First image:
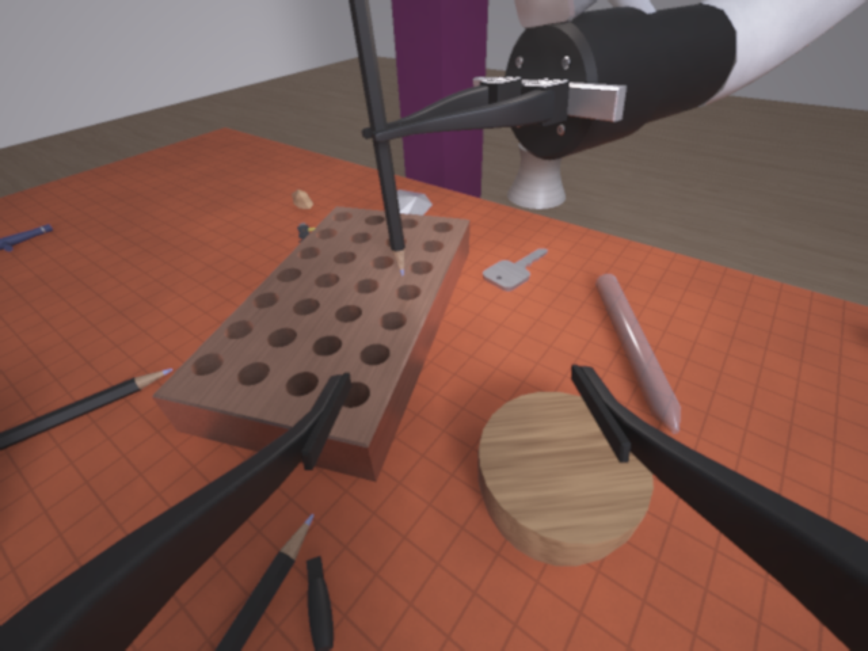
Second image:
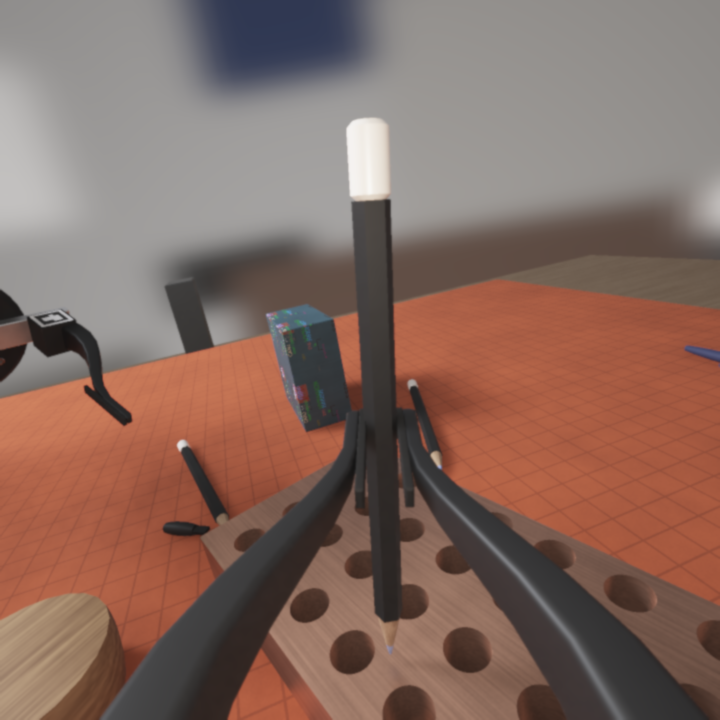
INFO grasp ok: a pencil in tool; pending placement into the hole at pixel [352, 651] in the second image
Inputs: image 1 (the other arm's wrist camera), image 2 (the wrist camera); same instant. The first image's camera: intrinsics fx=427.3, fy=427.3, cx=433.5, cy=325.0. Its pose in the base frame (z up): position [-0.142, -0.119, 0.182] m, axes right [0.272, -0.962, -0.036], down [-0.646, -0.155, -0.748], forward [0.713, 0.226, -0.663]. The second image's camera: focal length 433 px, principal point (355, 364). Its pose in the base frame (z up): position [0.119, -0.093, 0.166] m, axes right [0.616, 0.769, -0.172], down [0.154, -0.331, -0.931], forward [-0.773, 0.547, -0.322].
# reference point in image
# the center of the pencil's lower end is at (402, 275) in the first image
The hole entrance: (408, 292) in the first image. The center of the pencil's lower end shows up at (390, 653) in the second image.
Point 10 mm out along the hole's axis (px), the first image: (406, 276)
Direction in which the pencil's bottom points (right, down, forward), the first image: [0.10, 0.81, 0.58]
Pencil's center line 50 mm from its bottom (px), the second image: (384, 510)
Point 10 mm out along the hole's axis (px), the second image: (346, 626)
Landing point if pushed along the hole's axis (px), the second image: (391, 659)
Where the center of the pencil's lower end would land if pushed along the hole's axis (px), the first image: (403, 279)
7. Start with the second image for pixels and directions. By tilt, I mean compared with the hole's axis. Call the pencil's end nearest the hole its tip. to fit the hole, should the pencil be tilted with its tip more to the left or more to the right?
right
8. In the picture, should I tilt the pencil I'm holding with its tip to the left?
No
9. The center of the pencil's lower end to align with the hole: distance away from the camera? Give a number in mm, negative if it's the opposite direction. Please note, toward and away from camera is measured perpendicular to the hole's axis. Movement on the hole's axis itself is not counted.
+6
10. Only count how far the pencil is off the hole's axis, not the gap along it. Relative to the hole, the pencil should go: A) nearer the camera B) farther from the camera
B
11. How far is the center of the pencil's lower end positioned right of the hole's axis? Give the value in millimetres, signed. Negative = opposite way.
+11
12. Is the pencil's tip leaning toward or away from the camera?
It's leaning away from the camera.
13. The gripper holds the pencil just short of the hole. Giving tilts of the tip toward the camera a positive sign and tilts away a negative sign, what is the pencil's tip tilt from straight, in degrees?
-2°
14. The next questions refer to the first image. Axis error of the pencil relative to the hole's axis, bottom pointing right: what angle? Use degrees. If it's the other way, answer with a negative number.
+3
